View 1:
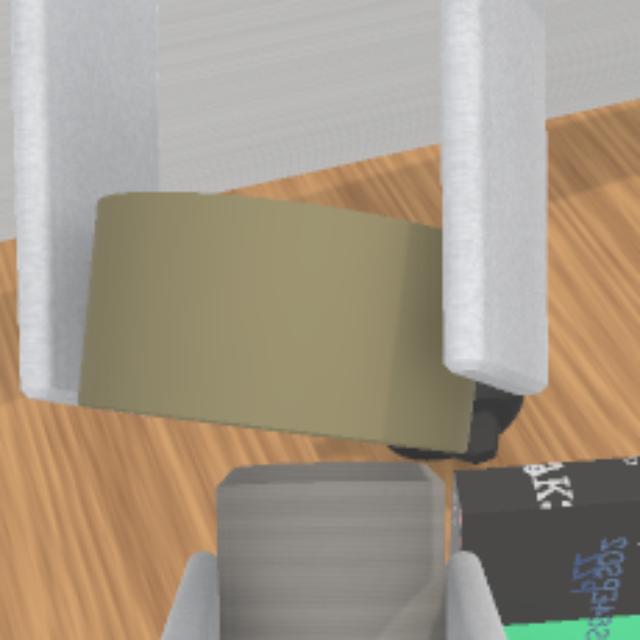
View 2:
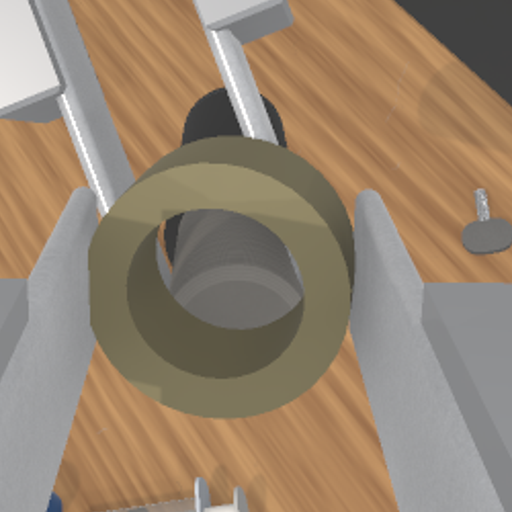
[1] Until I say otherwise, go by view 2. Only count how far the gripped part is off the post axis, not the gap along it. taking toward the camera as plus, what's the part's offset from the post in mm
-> +15.6 mm
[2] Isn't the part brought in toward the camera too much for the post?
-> Yes
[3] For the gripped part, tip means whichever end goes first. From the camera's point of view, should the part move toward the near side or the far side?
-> Toward the far side.
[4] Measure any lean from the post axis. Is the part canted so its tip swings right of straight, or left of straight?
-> Right
